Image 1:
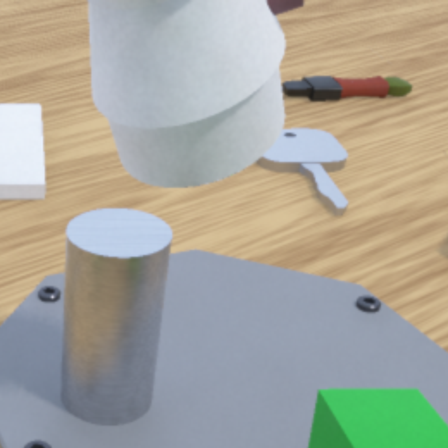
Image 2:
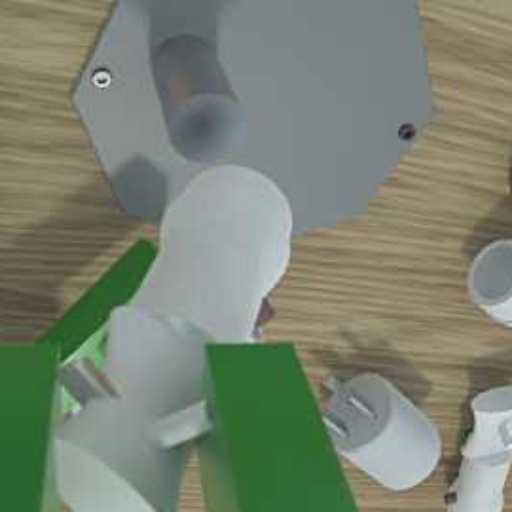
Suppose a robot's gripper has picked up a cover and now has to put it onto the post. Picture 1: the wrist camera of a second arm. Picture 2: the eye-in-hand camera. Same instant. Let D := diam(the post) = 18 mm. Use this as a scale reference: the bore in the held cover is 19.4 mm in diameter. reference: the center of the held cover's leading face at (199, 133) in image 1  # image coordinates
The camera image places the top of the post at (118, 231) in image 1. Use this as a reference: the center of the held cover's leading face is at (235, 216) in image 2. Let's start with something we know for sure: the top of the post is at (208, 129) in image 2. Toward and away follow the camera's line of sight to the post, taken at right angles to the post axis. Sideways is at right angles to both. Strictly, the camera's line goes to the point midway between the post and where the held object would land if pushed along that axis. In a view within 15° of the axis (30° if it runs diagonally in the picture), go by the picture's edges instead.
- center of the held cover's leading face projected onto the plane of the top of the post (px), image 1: (184, 246)
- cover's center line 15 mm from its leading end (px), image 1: (180, 44)
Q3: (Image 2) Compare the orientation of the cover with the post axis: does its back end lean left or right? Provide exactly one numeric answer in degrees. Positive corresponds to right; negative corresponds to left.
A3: -20
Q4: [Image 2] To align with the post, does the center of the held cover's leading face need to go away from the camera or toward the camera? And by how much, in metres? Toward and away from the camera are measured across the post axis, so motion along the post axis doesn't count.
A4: 0.0116 m toward
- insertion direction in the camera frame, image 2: [-0.03, -0.70, 0.72]
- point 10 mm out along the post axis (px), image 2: (215, 151)
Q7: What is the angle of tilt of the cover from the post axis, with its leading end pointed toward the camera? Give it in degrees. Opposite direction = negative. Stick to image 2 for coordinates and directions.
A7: -13
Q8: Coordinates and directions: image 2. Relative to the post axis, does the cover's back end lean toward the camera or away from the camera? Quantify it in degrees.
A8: 13° toward
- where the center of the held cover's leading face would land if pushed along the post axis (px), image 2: (220, 170)
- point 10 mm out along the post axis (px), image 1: (123, 175)
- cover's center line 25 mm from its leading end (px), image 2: (209, 278)
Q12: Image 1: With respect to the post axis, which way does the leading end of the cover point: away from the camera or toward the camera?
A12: away
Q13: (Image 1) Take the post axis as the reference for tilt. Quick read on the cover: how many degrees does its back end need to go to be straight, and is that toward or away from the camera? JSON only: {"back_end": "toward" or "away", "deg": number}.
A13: {"back_end": "away", "deg": 16}
